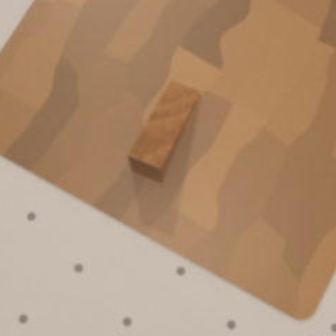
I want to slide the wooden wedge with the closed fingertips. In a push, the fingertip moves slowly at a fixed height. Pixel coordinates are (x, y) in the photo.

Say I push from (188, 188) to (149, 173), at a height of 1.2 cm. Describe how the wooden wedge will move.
It slides, and turns clockwise by about 15° (seen from above).

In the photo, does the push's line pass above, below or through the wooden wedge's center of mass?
Below it

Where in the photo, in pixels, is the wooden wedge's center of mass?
(160, 138)
